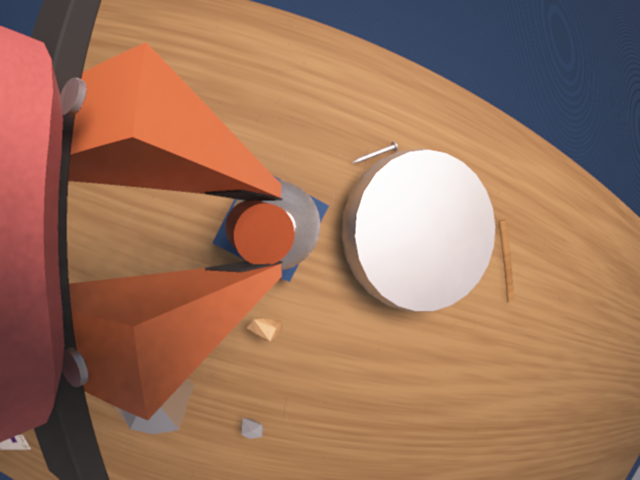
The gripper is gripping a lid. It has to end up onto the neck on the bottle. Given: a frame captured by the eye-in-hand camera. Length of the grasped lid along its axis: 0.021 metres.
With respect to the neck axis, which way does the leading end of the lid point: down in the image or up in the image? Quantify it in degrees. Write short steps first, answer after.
Leading end at (251, 226)
20 mm back along its center line: (264, 234)
If it were straight, that would be at (250, 227)
The difference has a component of 7.2 px down in the image
At about 3.14 px/mm, that's 7.2 / 3.14 = 2.3 mm
Its tail end leans asin(2.3 / 20) = 7° that way, so its leading end points up in the image
Answer: Up, 7°

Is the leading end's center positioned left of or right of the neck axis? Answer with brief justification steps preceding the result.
Leading end at (251, 226), neck at (278, 226)
Gap along the axis ≈ 14.0 mm
Pushed straight on, it lands at (251, 225)
Its miss has a component of 27.1 px left
Scale that way ≈ 2.39 px/mm
Offset = 27.1 / 2.39 = 11.3 mm
Answer: Left

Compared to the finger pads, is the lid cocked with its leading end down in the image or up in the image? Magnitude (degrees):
Up, 8°

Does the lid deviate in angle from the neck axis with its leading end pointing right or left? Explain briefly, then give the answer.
Leading end at (251, 226)
20 mm back along its center line: (264, 234)
If it were straight, that would be at (250, 227)
The difference has a component of 13.6 px right
At about 3.12 px/mm, that's 13.6 / 3.12 = 4.4 mm
Its tail end leans asin(4.4 / 20) = 13° that way, so its leading end points left
Answer: Left
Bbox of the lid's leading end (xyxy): [225, 199, 276, 252]
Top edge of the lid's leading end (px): (251, 199)
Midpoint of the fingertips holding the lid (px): (266, 230)
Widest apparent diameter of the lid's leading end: 53 px
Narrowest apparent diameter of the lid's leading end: 51 px
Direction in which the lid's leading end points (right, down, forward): [-0.39, -0.17, 0.90]
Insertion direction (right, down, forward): [-0.18, -0.06, 0.98]
